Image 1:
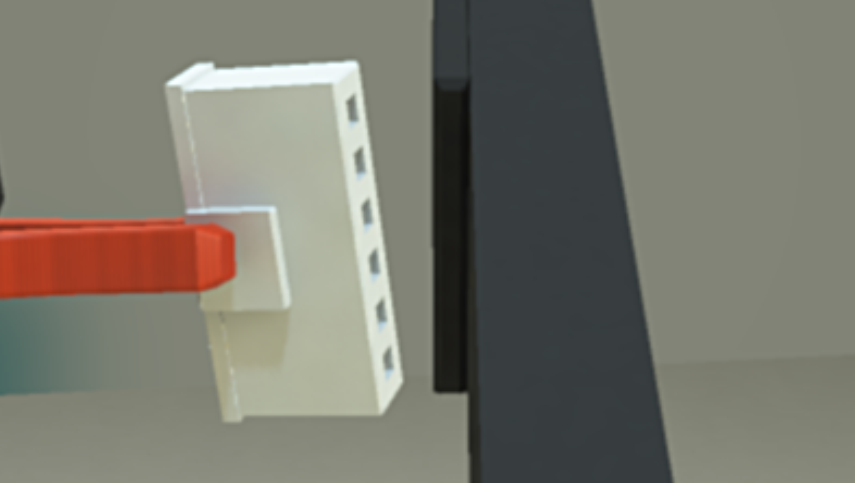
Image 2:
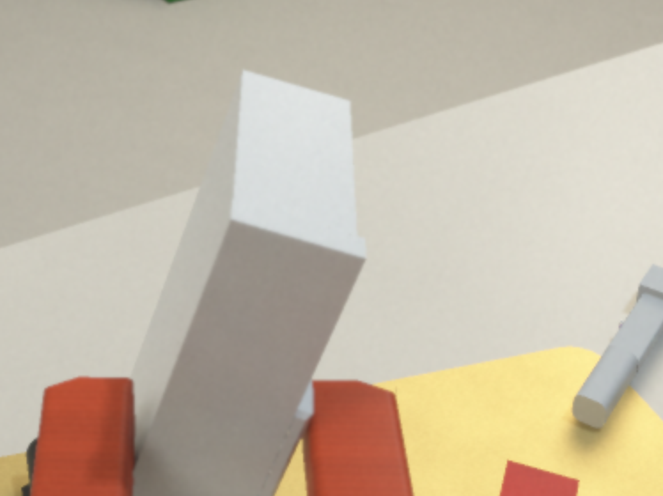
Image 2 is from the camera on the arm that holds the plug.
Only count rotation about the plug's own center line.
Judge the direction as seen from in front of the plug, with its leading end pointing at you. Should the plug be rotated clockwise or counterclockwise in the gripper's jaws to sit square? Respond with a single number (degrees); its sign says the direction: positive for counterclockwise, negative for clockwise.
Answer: -17

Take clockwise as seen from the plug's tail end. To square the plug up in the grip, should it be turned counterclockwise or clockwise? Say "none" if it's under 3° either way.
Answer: counterclockwise

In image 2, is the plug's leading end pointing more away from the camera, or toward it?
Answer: away
